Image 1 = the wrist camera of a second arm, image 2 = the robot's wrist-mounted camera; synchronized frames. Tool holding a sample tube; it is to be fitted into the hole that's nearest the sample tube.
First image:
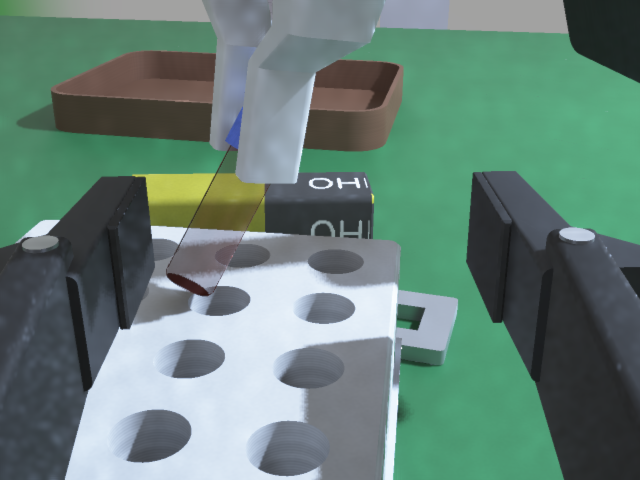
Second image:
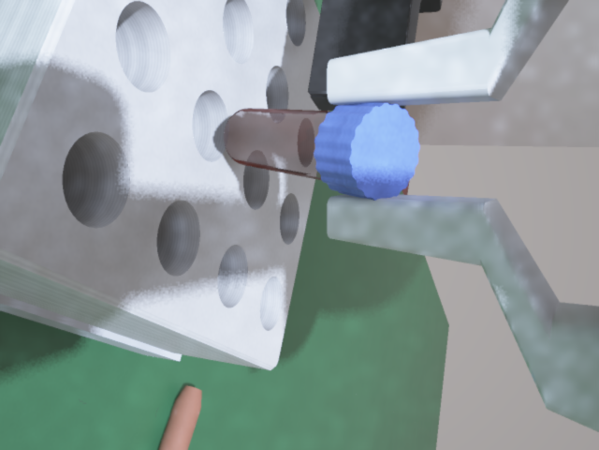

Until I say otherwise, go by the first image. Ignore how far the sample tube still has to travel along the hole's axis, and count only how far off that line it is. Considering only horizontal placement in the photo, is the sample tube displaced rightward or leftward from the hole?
It's displaced leftward.

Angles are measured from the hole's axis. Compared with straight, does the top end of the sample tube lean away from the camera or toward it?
away

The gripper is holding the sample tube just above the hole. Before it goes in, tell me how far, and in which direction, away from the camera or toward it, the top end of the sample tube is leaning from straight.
12 degrees, away from the camera

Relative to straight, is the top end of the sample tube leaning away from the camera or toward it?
It leans 12 degrees away from the camera.

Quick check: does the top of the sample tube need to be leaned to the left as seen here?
Yes.

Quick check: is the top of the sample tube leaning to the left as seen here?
No.
